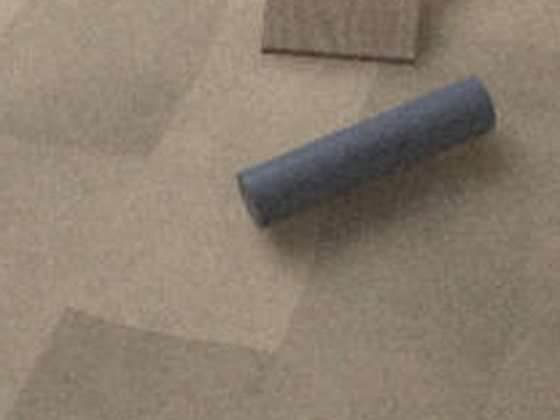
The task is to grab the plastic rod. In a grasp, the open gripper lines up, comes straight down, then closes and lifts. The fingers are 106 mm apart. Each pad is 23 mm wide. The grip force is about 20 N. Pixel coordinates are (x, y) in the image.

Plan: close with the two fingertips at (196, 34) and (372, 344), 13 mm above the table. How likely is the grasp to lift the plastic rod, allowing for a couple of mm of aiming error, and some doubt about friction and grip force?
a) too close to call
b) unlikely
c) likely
a
